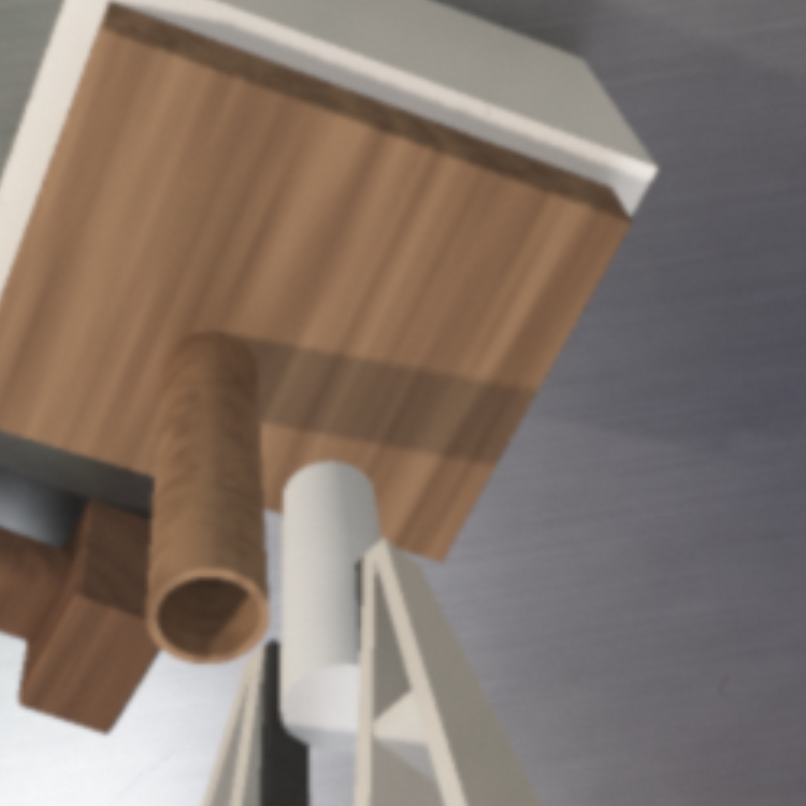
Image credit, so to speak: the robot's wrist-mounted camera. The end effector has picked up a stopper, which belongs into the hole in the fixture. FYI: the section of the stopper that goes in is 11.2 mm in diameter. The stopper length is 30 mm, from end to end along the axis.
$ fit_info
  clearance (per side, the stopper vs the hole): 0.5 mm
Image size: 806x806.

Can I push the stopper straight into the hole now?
No. Tilt the stopper's rear end 4° towards the camera, pivoting on its tip. Move the stopper 14.5 mm left and 17.6 mm away from the camera. Then push it straight in.
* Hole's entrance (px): (208, 617)
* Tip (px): (328, 497)
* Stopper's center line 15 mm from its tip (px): (336, 594)
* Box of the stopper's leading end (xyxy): [283, 461, 374, 531]
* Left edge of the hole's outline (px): (156, 620)
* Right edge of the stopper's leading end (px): (374, 495)
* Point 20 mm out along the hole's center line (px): (207, 747)
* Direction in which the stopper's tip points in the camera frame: [-0.03, -0.49, 0.87]
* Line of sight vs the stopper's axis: 41°
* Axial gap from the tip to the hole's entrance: 1.6 mm
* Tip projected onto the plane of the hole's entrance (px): (327, 488)
